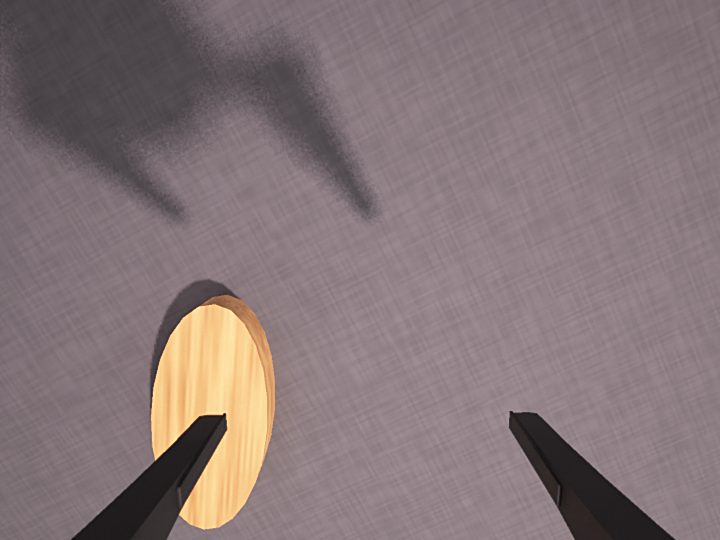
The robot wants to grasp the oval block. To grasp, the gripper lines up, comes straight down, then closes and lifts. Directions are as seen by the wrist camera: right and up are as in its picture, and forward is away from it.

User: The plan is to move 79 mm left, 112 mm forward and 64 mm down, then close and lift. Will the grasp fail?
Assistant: No.

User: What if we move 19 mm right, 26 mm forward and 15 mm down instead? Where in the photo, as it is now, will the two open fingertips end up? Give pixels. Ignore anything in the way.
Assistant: [307, 437] and [537, 435]

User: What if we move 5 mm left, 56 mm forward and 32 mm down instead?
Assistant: [258, 448] and [448, 447]

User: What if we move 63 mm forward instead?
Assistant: [273, 368] and [456, 366]
